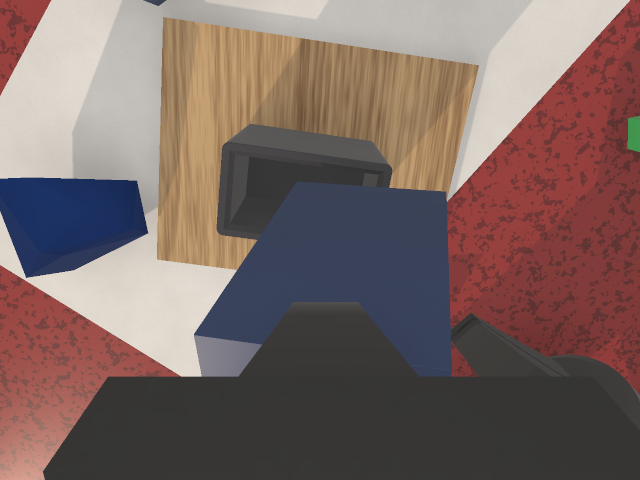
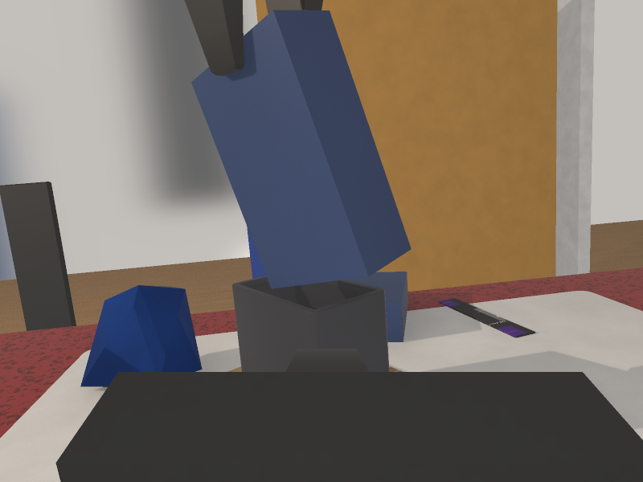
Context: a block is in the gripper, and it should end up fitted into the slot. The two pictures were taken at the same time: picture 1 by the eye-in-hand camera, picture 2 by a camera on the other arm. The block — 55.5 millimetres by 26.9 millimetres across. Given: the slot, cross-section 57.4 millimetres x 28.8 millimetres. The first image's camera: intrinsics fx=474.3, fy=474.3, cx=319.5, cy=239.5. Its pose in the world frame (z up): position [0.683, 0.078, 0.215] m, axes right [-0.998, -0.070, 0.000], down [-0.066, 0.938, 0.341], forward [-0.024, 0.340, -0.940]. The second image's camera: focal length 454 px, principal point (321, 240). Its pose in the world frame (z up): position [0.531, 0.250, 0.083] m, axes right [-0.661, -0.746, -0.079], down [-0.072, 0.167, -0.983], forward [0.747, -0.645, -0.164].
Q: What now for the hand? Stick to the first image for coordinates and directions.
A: Swing the block's rear end 13° to the right and 8° nearer to the camera, pivoting on its tip. Twist it 8° clockwise, as seen from its rear end. Move the block 25.0 mm to the left and 6.8 mm nearer to the camera. Then push it straight in.

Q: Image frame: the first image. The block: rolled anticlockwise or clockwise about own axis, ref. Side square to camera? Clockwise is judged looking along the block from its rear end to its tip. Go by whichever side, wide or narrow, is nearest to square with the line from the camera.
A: anticlockwise

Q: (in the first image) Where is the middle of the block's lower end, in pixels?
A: (368, 218)

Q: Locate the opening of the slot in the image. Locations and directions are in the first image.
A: (302, 200)

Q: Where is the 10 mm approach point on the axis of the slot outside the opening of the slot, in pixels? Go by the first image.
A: (301, 207)

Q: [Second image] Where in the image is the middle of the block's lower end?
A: (337, 270)

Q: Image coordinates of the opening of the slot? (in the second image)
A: (302, 286)

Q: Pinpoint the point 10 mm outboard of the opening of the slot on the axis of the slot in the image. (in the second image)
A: (300, 264)

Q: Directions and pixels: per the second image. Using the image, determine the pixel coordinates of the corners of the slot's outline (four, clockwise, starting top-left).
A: (243, 283), (293, 271), (370, 290), (315, 307)

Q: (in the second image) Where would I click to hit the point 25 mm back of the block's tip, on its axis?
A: (315, 211)

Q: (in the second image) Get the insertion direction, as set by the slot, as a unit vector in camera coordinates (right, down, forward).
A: [0.08, 0.98, 0.16]

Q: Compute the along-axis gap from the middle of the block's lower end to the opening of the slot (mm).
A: 11.1 mm

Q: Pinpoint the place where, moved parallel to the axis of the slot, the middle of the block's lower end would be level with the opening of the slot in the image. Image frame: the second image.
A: (339, 297)

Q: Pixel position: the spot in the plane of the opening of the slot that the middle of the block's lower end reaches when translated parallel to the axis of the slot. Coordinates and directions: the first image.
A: (365, 210)

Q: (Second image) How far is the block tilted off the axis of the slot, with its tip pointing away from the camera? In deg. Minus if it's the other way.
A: -2
